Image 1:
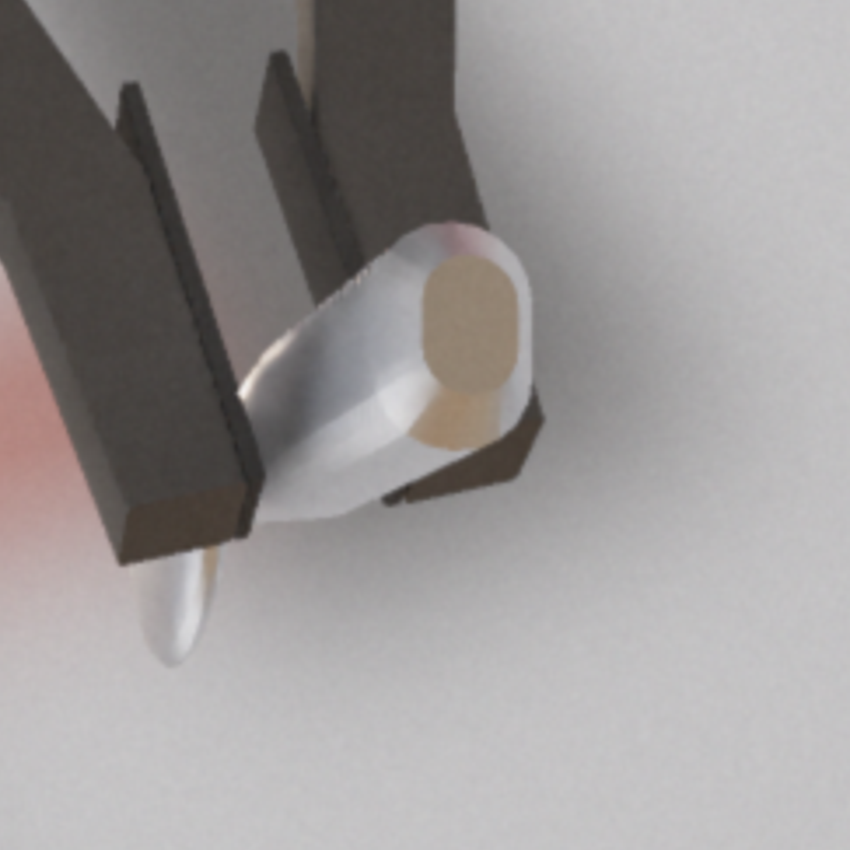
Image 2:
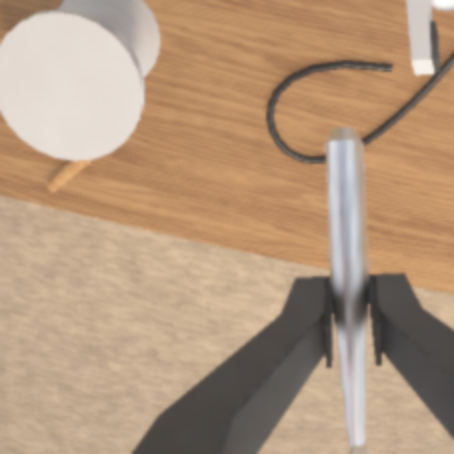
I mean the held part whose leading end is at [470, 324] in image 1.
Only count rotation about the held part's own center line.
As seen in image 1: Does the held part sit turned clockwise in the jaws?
yes

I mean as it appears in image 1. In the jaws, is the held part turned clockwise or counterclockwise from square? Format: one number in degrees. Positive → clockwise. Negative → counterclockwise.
15

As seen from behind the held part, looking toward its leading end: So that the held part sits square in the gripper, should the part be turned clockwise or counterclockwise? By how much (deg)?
15 degrees clockwise
